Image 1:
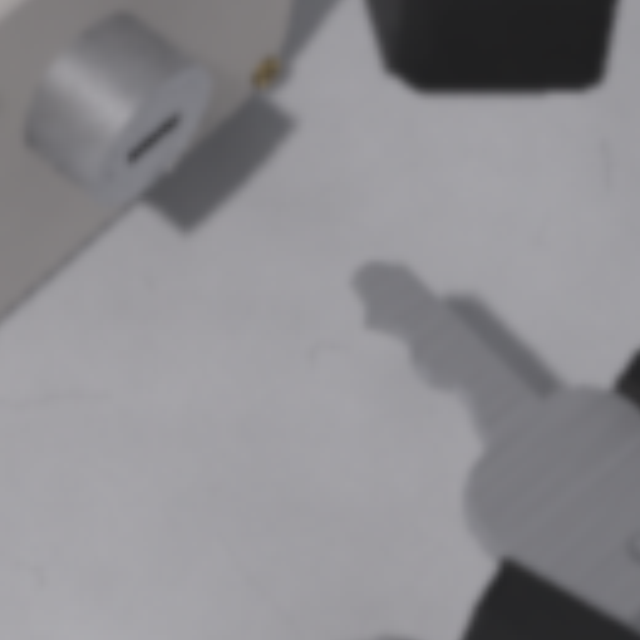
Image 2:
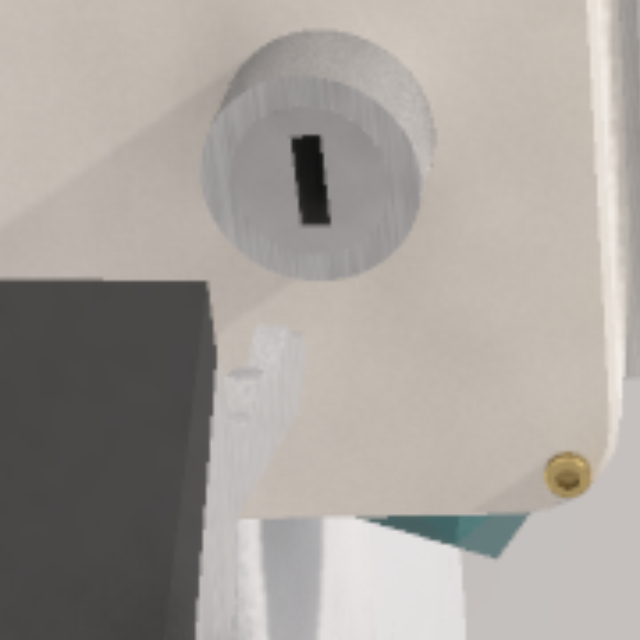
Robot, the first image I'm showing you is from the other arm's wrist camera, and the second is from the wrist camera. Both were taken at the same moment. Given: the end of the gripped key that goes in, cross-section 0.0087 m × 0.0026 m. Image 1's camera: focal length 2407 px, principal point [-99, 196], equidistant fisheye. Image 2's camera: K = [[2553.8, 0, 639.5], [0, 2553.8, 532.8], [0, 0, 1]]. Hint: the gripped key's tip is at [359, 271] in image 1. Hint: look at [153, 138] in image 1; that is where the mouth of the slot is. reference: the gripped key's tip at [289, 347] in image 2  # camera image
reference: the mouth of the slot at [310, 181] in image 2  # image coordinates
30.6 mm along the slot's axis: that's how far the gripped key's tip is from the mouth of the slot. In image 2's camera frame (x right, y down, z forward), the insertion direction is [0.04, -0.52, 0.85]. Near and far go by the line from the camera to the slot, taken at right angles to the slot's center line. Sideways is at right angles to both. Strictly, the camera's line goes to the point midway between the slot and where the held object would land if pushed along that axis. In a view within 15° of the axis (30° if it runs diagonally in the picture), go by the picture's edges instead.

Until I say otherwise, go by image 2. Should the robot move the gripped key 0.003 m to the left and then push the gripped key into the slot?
No. Tilt the gripped key's tail end 6° to the right and 3° away from the viewer, pivoting on its tip. Twist it 3° anticlockwise, as seen from its tail end. Then make that move, and push it straight in.
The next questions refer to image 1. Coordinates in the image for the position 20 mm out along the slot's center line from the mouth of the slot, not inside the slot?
[279, 237]
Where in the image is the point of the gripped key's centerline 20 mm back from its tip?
[479, 393]
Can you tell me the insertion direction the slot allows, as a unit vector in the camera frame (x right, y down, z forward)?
[-0.70, -0.58, 0.42]
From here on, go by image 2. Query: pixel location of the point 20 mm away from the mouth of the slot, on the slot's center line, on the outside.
[277, 275]
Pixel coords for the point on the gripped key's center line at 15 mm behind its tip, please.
[244, 419]
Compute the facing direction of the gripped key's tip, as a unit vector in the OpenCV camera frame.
[0.11, -0.44, 0.89]
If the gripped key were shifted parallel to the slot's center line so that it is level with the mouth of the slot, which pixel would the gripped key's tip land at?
[340, 195]
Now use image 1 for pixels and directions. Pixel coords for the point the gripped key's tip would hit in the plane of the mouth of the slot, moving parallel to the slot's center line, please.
[163, 118]
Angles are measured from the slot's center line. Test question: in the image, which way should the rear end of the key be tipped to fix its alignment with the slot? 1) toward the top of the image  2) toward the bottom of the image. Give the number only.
1
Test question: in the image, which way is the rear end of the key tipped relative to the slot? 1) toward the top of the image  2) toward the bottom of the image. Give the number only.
2
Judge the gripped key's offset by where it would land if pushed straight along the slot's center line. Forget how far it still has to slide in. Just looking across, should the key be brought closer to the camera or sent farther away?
farther away
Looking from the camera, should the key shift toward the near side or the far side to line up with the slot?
Far side
